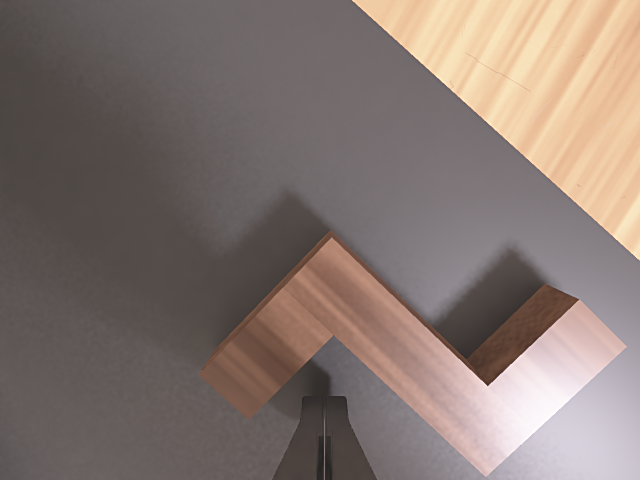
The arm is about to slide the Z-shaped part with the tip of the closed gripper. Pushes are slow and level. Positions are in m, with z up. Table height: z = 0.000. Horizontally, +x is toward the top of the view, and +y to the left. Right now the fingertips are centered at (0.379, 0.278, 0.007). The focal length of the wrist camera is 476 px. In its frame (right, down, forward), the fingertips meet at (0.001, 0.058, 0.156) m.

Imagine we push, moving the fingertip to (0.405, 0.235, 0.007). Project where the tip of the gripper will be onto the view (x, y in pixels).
(459, 341)

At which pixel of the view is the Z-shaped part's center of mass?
(404, 348)

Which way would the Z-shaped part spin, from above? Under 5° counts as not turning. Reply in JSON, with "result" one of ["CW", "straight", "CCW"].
{"result": "CCW"}
